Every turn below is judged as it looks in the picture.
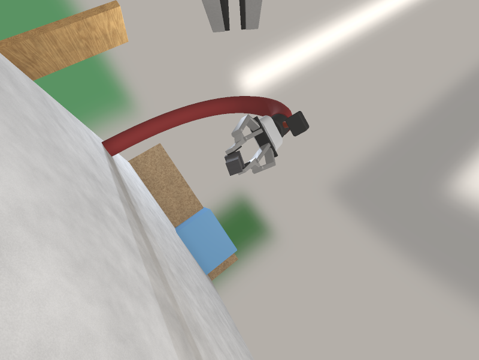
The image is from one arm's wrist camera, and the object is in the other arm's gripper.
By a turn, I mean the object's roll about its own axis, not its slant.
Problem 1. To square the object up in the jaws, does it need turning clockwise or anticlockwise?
Anticlockwise
